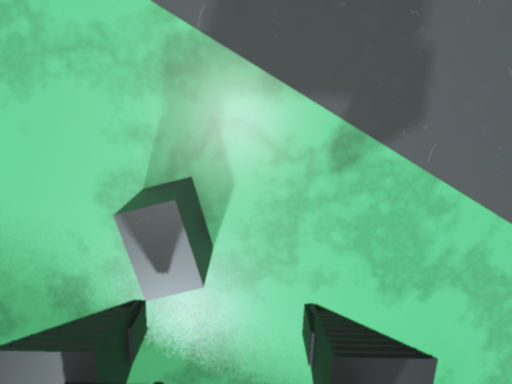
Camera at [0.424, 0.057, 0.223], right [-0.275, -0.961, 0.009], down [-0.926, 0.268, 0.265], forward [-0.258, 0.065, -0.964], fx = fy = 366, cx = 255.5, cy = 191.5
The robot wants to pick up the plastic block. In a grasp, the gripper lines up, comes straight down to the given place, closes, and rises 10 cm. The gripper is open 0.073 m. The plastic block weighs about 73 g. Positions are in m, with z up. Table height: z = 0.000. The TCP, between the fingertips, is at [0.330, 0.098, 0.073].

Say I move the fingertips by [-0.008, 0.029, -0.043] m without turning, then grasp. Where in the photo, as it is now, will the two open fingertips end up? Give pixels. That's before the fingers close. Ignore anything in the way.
[125, 295] and [248, 298]

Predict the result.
It slips out as the fingers close.
